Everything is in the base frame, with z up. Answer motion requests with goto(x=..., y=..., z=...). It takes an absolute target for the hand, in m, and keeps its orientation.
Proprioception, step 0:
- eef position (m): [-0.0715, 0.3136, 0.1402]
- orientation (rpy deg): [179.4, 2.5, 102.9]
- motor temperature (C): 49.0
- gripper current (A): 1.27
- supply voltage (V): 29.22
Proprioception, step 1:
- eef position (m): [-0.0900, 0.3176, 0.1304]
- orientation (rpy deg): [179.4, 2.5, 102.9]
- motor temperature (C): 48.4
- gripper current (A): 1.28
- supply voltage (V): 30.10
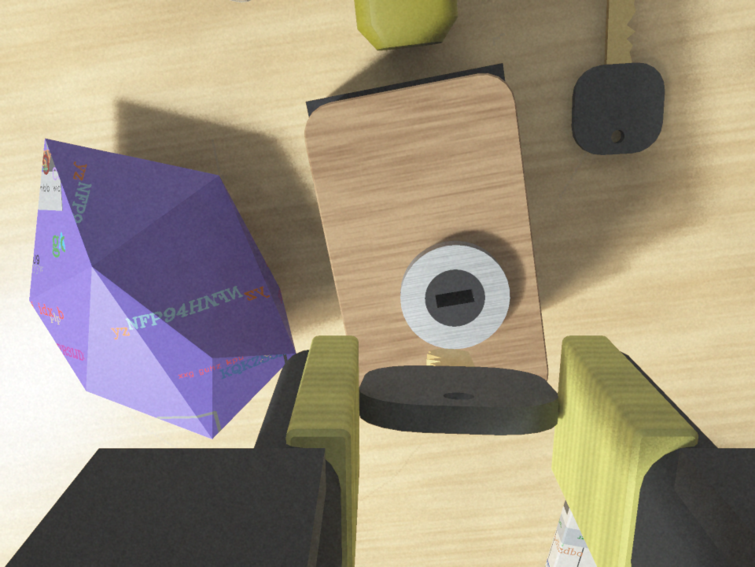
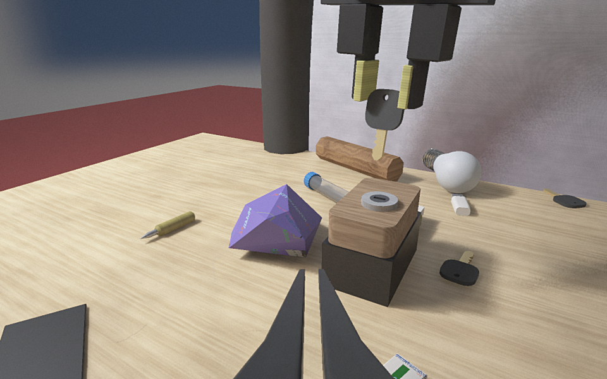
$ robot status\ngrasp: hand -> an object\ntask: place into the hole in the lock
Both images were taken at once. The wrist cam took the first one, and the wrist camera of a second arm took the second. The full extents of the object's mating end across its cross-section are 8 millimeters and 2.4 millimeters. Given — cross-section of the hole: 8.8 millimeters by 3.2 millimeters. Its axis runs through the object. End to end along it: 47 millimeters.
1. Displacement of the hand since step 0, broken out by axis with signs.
[-0.0185, 0.0040, -0.0098]
